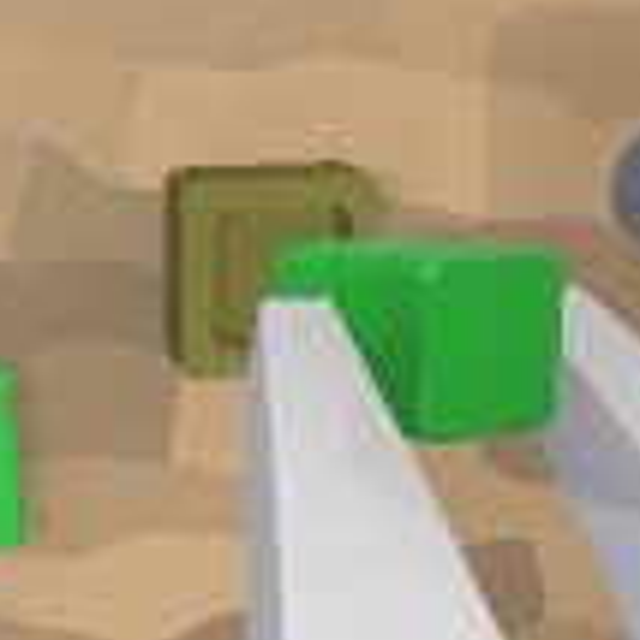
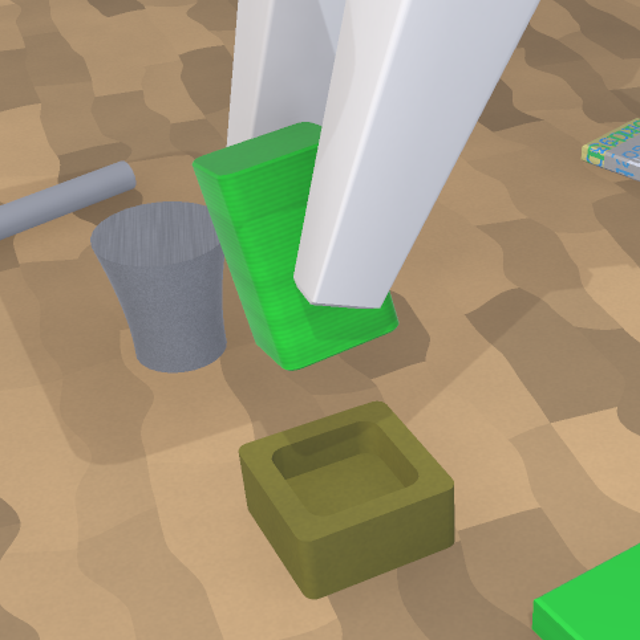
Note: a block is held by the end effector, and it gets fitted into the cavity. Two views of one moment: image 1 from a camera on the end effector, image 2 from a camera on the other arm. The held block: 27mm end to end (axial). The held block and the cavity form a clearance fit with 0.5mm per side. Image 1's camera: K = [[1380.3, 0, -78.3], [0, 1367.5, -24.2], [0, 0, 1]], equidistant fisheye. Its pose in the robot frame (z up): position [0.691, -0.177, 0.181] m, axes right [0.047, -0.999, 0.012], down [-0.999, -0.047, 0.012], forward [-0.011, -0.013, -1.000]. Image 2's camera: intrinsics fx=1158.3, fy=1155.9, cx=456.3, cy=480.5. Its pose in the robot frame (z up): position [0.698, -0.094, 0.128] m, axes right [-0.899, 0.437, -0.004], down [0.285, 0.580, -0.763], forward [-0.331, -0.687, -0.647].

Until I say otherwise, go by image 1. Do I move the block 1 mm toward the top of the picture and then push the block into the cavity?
No. That move goes the wrong way. Tilt the block's back end 15° to the left and 7° toward the bottom of the picture, pivoting on its tip. Twist it 3° anticlockwise, as seen from its back end. Shift the block 1 mm toward the bottom of the picture. Then slide it straight in.
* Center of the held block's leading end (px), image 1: x=340, y=317
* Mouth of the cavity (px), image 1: x=282, y=277
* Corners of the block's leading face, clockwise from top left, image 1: x=274, y=243, x=405, y=236, x=401, y=387, x=270, y=402
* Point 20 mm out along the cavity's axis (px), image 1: x=328, y=316
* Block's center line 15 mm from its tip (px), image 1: x=420, y=333
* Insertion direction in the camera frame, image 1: [-0.01, -0.01, 1.00]
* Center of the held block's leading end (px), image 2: x=326, y=334
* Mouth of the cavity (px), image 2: x=344, y=466
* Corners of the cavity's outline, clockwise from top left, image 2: x=265, y=452, x=371, y=417, x=425, y=480, x=314, y=521
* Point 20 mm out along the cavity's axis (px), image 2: x=335, y=360
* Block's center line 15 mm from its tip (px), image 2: x=294, y=235
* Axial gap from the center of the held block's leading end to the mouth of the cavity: 25 mm
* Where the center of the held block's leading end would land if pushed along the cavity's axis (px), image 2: x=338, y=468
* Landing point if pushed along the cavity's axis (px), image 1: x=282, y=269
